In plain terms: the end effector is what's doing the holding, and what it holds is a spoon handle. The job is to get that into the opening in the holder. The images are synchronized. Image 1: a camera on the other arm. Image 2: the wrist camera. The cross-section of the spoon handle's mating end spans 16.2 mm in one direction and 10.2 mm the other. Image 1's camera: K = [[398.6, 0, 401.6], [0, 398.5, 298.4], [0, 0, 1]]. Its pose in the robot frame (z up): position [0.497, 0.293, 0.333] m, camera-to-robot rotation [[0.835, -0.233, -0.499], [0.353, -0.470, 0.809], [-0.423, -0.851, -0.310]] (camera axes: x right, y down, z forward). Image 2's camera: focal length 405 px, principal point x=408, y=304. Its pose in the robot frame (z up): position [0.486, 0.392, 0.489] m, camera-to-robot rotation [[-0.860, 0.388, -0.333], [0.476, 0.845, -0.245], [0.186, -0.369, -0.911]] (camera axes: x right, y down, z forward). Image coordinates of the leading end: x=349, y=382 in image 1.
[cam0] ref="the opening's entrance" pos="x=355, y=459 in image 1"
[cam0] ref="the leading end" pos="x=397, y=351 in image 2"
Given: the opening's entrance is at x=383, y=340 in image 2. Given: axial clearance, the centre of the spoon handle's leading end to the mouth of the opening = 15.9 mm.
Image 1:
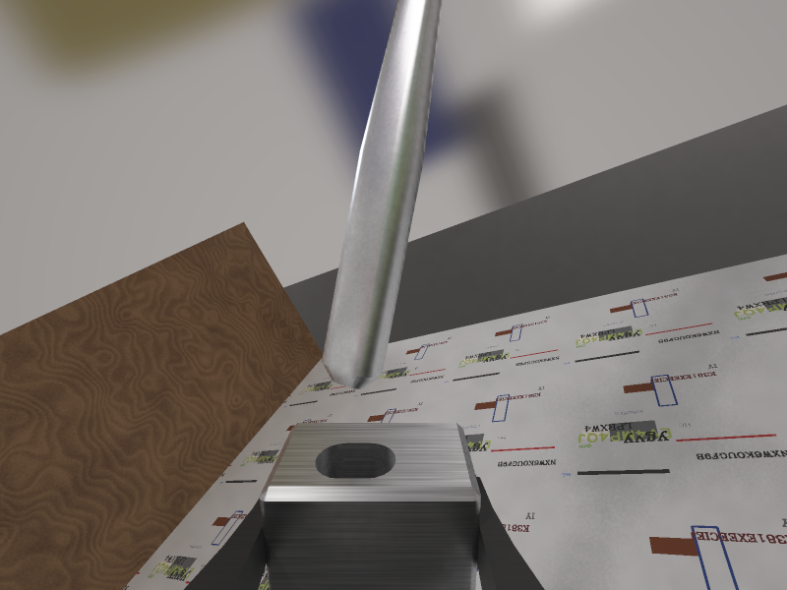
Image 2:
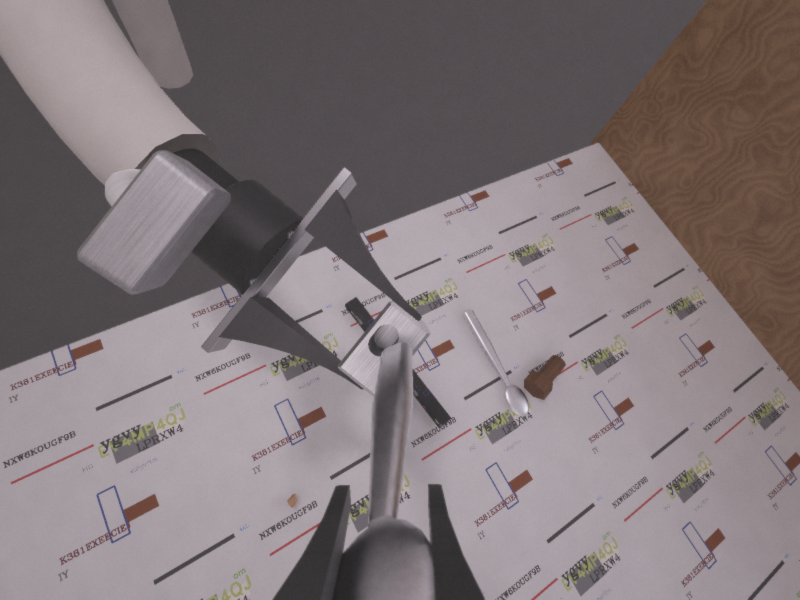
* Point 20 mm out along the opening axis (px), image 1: x=353, y=382
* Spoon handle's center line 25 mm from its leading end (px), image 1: x=367, y=284
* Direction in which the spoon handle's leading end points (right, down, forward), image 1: [-0.19, 0.98, 0.08]
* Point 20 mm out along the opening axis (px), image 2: x=380, y=344
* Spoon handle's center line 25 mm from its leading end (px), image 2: x=395, y=372
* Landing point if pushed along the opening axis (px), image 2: x=398, y=347
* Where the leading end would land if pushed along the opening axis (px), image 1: x=351, y=438

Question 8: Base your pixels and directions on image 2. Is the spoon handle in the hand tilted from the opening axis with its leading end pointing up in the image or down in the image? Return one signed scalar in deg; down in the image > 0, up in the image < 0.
-14

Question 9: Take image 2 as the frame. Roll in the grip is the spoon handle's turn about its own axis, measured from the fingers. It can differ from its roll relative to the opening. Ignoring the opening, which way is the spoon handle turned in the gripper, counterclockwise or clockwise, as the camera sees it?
It's turned counterclockwise in the gripper.

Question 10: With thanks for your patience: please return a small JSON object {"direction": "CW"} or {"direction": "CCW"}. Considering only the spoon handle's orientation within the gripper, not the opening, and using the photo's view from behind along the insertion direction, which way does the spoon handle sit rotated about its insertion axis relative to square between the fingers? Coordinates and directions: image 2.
{"direction": "CCW"}

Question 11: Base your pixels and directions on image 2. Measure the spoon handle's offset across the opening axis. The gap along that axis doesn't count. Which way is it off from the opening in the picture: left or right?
Right

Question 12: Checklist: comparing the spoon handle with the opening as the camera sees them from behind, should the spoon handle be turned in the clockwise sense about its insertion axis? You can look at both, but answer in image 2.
No

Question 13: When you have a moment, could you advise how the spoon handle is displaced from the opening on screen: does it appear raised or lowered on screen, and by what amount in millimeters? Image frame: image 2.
Lowered, 4 mm

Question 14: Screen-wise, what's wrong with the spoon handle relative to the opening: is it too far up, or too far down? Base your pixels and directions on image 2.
It's too far down on the screen.
